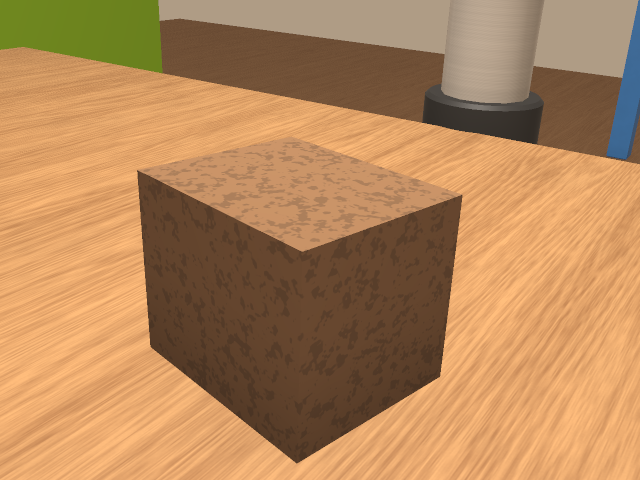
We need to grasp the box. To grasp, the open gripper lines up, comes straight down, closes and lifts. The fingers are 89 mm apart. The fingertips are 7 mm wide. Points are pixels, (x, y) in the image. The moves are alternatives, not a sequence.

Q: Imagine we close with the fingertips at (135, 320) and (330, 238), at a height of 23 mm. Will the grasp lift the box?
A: Yes.

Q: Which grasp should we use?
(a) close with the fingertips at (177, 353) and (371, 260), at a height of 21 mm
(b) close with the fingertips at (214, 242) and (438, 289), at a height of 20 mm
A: (a)

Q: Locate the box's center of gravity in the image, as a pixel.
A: (293, 276)

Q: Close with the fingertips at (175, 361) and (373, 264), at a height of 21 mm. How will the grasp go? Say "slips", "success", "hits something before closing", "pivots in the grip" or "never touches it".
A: success

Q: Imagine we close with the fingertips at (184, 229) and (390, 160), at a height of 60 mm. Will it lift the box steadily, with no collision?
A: Yes.
